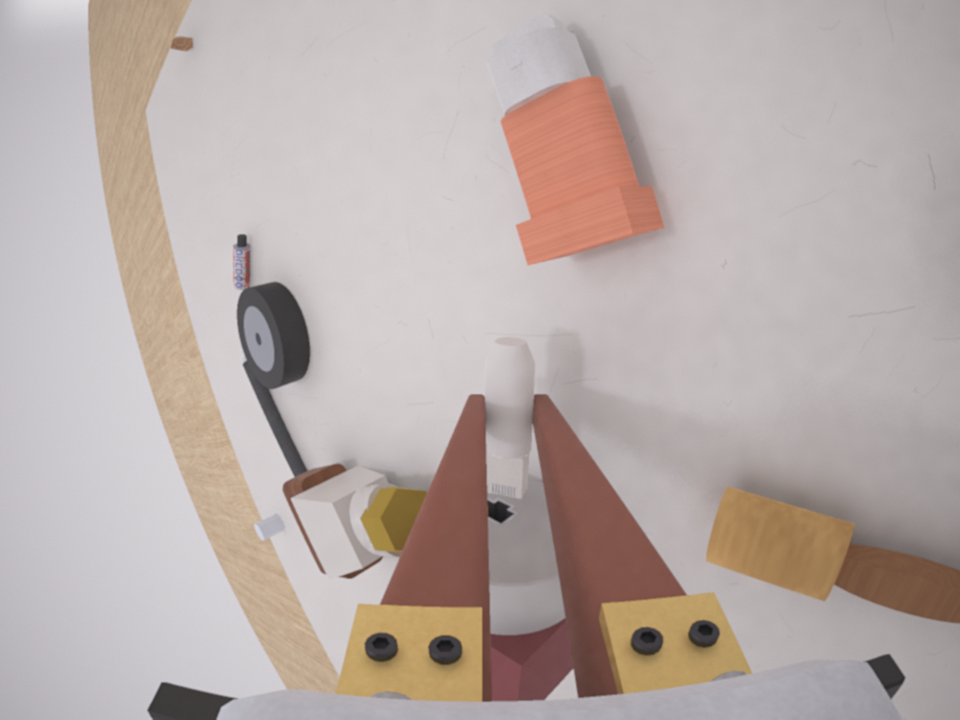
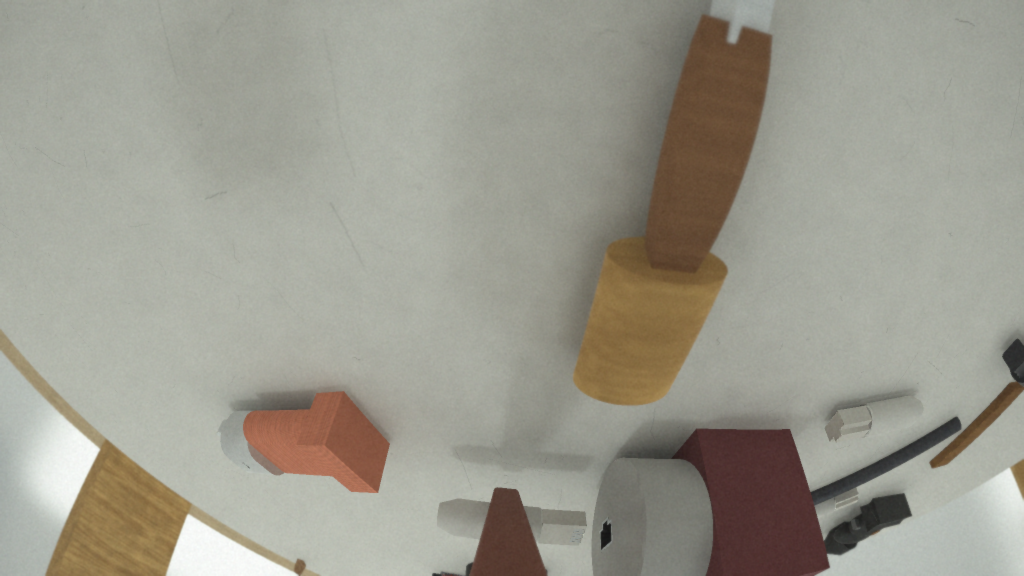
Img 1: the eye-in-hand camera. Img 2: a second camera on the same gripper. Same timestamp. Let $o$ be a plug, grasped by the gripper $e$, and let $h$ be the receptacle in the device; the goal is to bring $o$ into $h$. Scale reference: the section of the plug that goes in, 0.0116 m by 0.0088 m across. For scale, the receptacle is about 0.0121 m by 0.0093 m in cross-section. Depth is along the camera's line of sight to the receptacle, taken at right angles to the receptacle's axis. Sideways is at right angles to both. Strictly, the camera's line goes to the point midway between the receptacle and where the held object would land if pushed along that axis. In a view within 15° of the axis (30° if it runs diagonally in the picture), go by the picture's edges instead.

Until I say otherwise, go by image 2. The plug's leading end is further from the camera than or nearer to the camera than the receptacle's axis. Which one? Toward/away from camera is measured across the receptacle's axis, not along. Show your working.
Image 2: tip at (582, 528), receptacle at (605, 536)
Image 1: tip at (506, 490), receptacle at (493, 511)
Let g be the gap along the axis, d the offset away from image 2's camera, and s the offset downward in image 2
s ≈ -2.6 mm
In image 2 it looks 8.2 mm out along the axis: 0.95 g + 0.31 d = 8.2
In image 1 it looks 4.0 mm across the axis (right is positive): -0.54 d - 0.84 s = 4.0
Solving: g = 9.7 mm, d = -3.4 mm
Answer: nearer
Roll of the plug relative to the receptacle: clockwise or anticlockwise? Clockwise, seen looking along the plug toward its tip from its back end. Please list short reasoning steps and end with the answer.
Across its tip, its midline runs from (581, 519) to (583, 538)
Matched to the receptacle, that would run from (582, 517) to (582, 540)
So it's rolled about 20° anticlockwise
Answer: anticlockwise
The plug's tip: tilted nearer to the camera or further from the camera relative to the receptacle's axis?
nearer
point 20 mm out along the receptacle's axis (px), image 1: (494, 460)
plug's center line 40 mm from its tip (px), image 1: (509, 372)
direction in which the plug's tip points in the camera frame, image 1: [0.00, 0.94, 0.34]
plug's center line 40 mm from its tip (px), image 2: (465, 518)
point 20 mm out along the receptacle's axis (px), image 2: (550, 534)
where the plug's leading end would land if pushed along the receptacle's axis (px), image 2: (609, 529)
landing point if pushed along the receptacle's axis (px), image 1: (505, 514)
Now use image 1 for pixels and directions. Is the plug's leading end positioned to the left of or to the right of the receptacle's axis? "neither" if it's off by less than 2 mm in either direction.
right
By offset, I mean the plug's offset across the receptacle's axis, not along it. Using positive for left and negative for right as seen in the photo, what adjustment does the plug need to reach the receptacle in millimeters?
+4.0 mm
